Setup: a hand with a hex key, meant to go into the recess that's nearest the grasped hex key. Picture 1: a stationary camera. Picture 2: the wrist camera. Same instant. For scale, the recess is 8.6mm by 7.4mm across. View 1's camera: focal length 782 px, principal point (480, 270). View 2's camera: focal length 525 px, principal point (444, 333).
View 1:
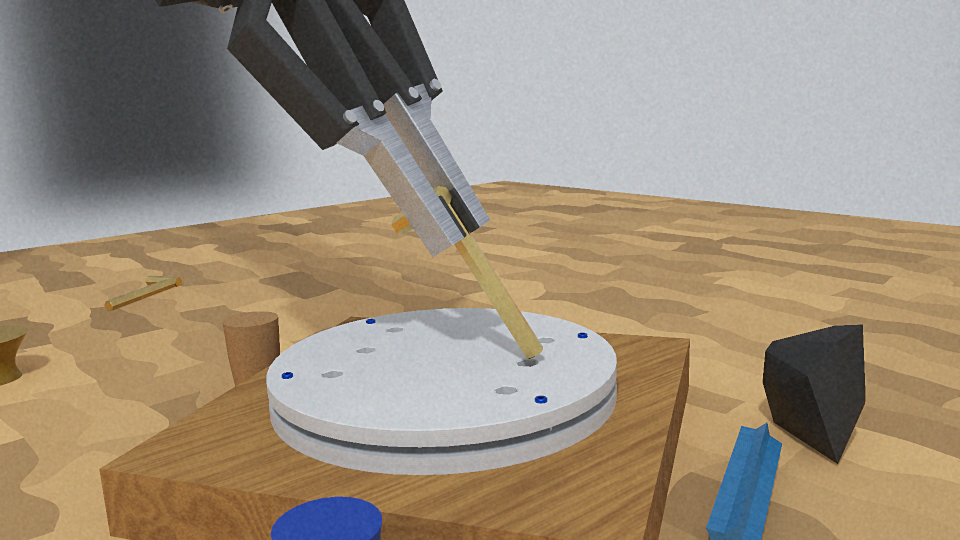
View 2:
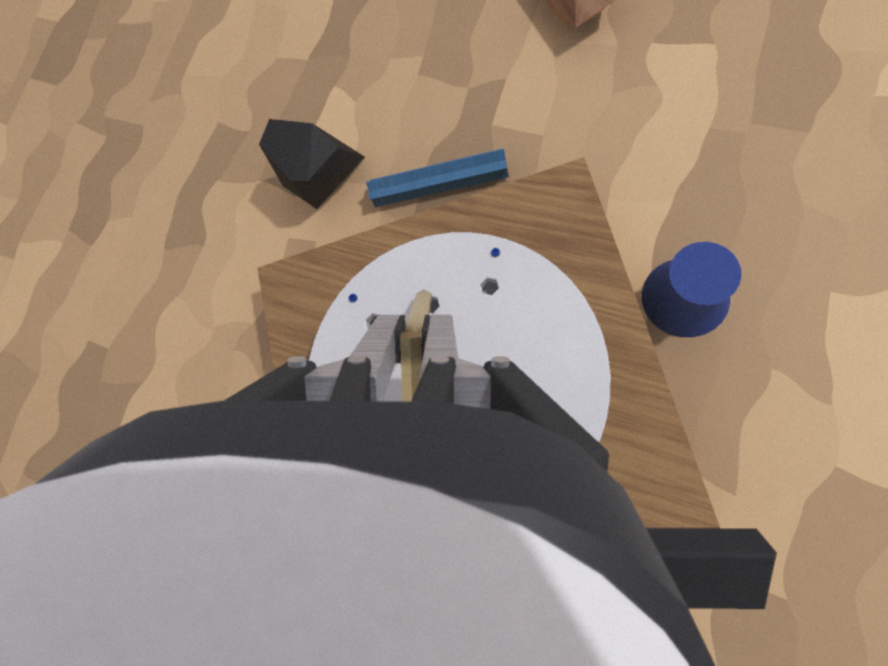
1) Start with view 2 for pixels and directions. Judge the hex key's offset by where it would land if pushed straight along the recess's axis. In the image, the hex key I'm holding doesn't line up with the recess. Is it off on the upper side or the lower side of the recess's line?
upper

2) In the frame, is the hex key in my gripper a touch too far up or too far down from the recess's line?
up

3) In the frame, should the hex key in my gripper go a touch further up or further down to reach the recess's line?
down

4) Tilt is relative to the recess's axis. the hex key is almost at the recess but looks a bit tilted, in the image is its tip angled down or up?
its tip is angled up.

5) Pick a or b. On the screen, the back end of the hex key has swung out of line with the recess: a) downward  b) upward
a

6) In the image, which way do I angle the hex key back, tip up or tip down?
Tip down

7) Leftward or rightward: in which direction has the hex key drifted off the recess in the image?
Leftward

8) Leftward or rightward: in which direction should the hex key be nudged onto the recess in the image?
Rightward

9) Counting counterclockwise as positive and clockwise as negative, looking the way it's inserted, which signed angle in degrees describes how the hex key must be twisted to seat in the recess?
17.4°

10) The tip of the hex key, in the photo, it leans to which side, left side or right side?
left

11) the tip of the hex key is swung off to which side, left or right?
left
